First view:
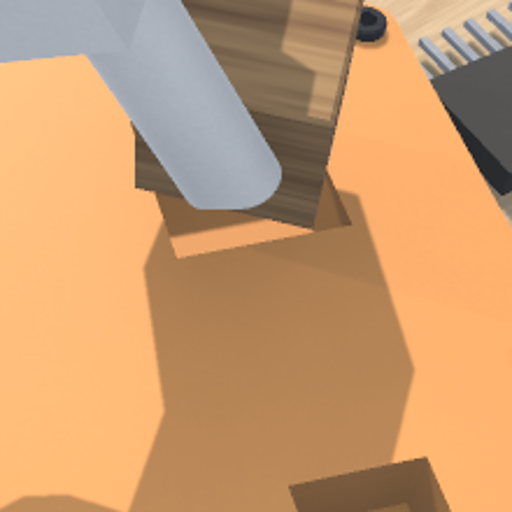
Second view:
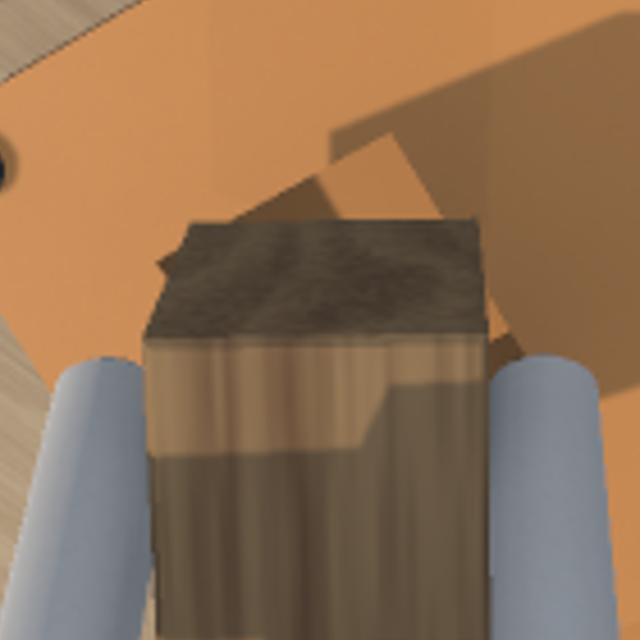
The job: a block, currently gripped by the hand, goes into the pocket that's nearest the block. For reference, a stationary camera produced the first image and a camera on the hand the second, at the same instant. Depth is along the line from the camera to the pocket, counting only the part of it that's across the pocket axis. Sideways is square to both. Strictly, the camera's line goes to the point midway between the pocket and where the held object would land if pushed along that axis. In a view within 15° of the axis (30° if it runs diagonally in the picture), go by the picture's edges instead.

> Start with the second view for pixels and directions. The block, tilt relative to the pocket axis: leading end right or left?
left
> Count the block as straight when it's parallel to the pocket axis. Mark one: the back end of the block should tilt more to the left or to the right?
left
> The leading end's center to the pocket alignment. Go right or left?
left
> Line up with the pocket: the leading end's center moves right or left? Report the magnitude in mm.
0.9 mm left
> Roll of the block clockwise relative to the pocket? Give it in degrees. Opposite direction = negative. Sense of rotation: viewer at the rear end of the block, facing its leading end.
30
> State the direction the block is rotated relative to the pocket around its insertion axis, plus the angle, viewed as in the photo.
clockwise, 30°
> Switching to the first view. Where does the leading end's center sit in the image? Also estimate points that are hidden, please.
(242, 138)
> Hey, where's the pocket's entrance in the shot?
(237, 171)
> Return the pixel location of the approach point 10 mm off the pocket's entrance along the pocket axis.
(243, 128)
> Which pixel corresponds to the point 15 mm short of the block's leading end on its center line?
(249, 77)
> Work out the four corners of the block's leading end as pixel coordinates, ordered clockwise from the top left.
(182, 57), (340, 90), (308, 227), (140, 187)
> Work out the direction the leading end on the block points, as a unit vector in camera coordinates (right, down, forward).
[0.07, 0.57, 0.82]
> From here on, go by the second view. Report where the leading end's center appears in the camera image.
(337, 351)
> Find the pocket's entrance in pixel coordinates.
(343, 315)
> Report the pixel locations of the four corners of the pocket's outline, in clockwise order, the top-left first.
(155, 261), (390, 132), (533, 369), (298, 488)
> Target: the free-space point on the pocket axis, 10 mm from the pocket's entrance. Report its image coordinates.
(323, 357)
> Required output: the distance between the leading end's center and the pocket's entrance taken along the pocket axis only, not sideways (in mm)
8.9
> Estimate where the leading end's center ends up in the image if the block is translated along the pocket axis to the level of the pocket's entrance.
(354, 313)
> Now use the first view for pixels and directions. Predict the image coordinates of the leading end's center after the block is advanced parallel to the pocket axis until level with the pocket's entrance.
(236, 176)
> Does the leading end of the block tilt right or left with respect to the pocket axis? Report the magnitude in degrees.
1° right
